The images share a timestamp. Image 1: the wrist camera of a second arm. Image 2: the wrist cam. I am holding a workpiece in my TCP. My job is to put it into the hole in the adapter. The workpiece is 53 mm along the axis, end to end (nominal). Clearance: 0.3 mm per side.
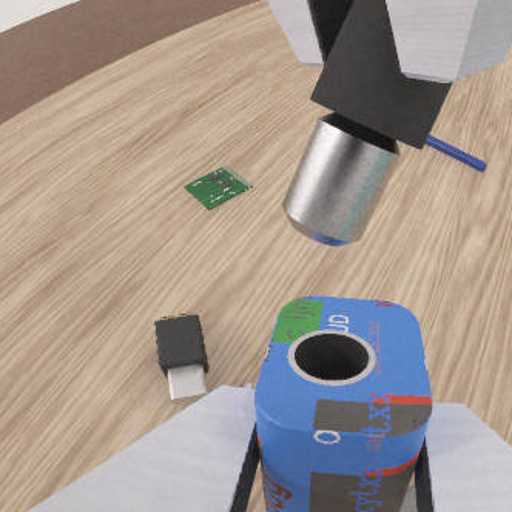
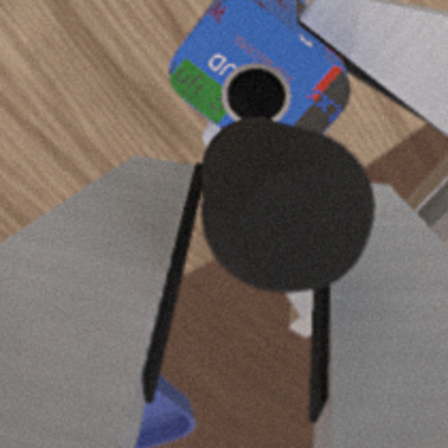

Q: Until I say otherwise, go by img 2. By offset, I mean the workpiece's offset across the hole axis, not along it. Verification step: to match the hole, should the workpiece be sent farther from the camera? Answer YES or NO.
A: NO
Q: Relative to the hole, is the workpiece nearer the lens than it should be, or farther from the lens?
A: Farther
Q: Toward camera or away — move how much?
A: 3 mm toward the camera.
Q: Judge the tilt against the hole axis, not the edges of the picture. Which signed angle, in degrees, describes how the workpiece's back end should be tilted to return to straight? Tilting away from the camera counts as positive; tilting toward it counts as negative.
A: +21°
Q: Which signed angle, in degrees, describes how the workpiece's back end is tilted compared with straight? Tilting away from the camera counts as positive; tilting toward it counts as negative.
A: -21°
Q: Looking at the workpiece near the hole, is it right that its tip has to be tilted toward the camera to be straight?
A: Yes
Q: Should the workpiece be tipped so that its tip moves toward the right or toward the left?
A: Its tip should move toward the right.
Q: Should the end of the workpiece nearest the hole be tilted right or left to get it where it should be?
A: right
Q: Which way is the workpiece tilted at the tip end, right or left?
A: Left
